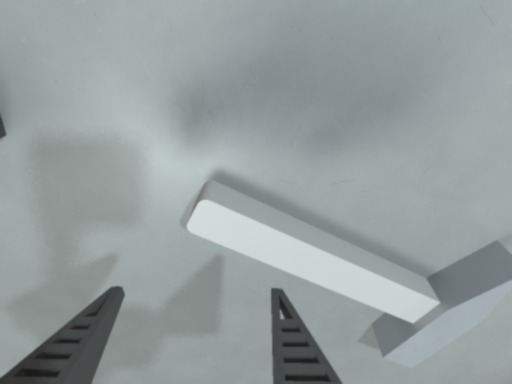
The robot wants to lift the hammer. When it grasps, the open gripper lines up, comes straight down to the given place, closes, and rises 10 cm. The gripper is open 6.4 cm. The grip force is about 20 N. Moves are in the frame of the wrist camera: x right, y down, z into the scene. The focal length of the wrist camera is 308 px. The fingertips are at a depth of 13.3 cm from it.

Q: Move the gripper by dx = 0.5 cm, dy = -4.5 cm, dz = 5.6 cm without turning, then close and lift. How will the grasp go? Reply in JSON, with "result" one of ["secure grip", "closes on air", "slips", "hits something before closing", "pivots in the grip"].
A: {"result": "slips"}

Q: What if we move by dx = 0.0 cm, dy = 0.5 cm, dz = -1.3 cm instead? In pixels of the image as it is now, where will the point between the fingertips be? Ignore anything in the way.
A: (190, 316)

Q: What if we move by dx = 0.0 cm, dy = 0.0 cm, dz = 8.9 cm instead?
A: (220, 251)

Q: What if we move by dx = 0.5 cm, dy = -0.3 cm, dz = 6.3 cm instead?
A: (224, 255)

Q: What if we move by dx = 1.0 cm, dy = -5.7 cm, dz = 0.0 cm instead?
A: (219, 159)

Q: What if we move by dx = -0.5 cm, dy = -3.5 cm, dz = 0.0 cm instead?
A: (184, 211)

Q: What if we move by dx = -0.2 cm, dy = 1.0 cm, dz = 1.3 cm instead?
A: (198, 304)

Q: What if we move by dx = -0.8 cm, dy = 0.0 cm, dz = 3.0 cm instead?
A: (193, 273)
